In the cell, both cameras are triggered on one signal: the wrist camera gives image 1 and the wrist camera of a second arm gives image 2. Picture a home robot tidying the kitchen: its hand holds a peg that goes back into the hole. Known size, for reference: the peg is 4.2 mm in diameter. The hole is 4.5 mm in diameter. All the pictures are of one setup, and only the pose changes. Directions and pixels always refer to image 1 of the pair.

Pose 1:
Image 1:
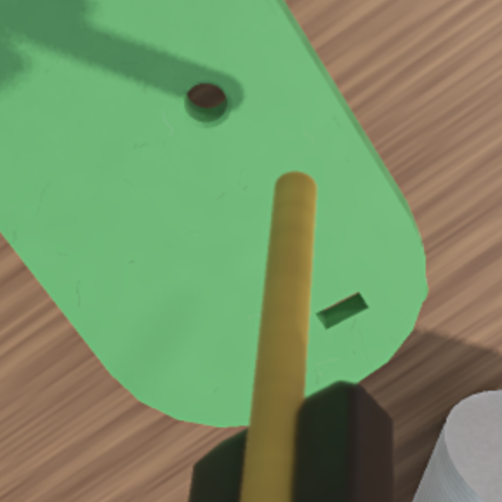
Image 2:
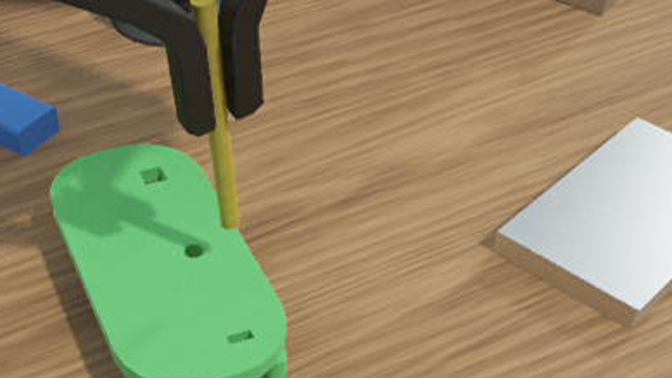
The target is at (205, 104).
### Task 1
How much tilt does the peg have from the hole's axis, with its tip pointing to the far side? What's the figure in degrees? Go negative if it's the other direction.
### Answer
-8

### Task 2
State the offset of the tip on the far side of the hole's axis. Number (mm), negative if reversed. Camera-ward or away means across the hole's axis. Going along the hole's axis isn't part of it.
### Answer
3.3

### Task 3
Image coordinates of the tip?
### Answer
(295, 188)

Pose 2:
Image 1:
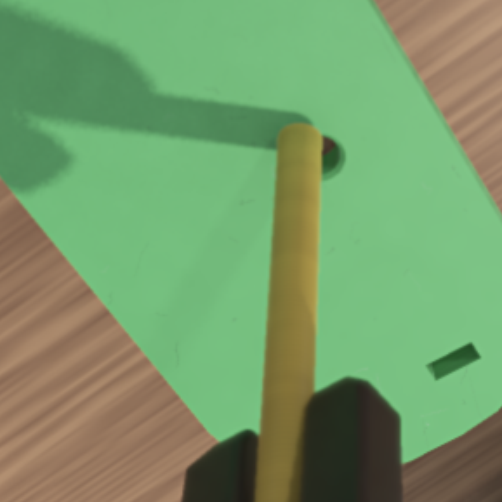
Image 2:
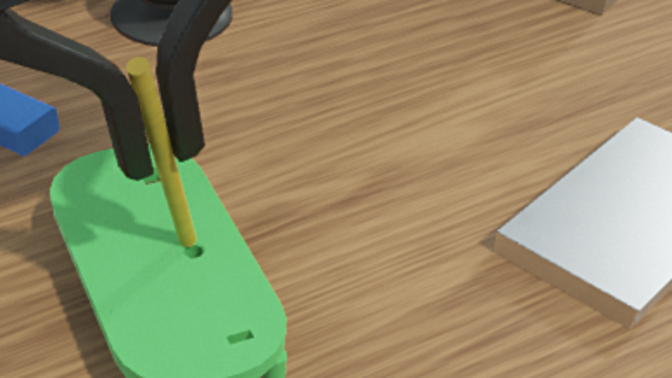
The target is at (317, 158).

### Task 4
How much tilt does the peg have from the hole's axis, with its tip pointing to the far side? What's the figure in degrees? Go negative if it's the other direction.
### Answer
-15

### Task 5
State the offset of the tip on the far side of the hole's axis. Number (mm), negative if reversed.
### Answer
-2.7

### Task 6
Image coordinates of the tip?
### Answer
(299, 139)

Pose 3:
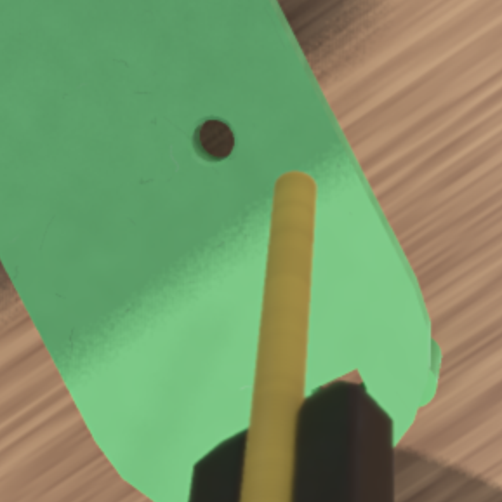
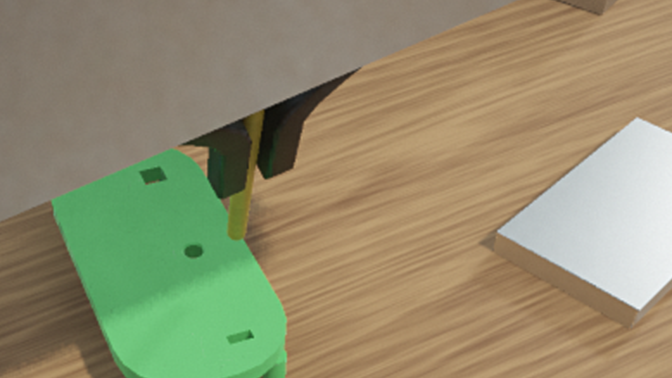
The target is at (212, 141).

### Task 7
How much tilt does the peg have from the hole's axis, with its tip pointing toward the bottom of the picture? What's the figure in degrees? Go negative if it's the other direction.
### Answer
-26

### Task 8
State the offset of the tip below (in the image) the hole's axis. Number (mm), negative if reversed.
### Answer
3.3

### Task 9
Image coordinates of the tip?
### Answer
(295, 188)

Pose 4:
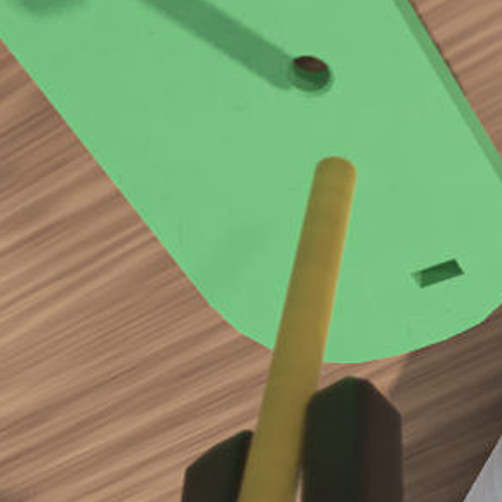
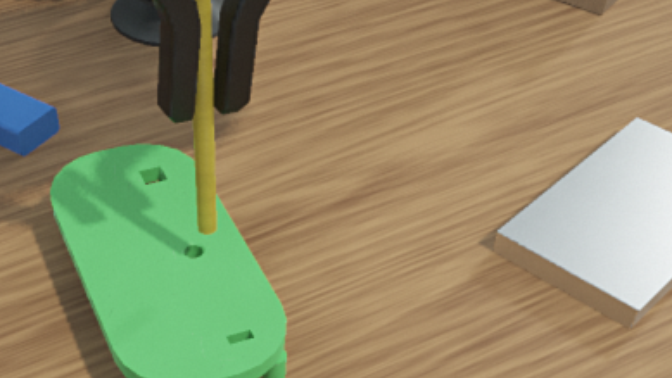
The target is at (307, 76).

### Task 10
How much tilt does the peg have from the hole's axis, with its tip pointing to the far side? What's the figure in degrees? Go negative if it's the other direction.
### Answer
1

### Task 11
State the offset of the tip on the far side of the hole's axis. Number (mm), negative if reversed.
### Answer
3.4

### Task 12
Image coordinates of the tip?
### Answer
(335, 173)

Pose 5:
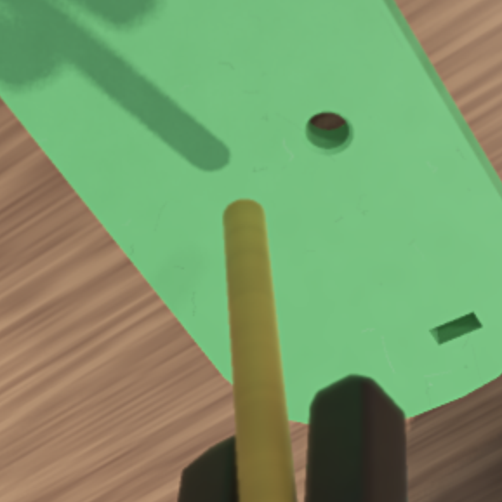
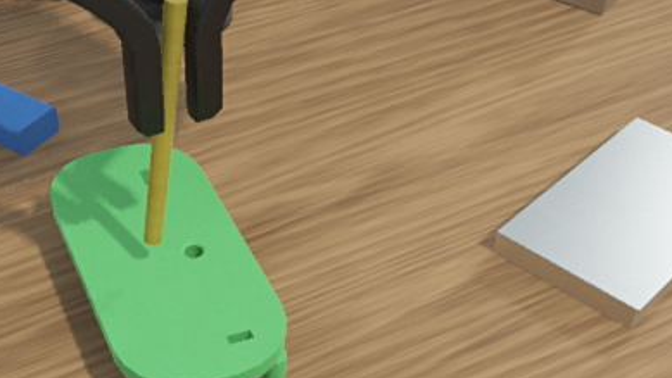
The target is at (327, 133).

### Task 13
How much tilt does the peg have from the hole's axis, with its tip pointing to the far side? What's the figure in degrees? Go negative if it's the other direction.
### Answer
5

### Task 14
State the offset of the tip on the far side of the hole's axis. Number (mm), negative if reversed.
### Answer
6.2

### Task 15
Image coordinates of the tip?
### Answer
(243, 216)

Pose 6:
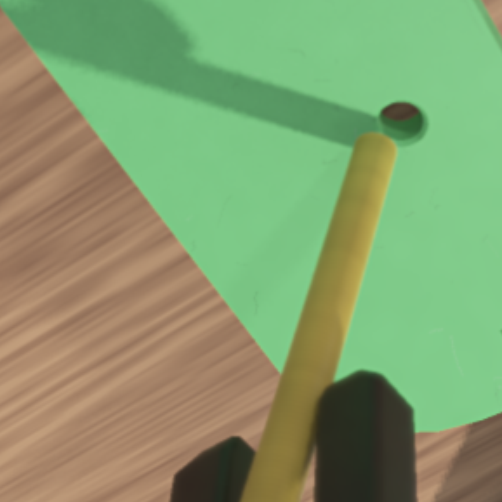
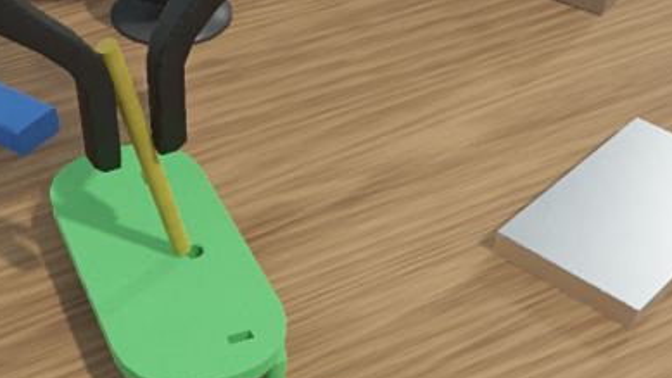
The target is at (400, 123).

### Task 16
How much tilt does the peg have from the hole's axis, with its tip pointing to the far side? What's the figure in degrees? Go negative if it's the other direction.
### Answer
-7

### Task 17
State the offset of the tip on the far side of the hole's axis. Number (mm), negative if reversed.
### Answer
1.7

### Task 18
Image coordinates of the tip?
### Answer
(375, 149)
